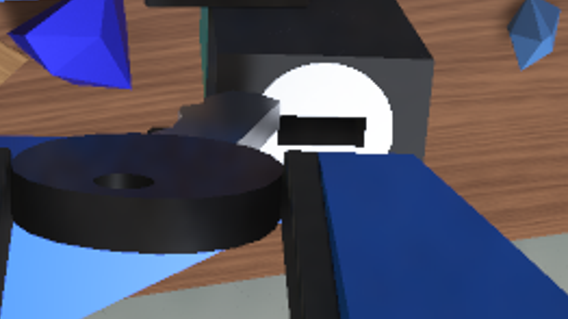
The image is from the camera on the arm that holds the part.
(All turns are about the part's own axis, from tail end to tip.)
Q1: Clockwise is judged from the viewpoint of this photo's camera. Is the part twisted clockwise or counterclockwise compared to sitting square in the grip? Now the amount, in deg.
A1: Clockwise, 1 deg

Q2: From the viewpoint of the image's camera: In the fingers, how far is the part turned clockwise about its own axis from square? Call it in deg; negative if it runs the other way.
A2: +1
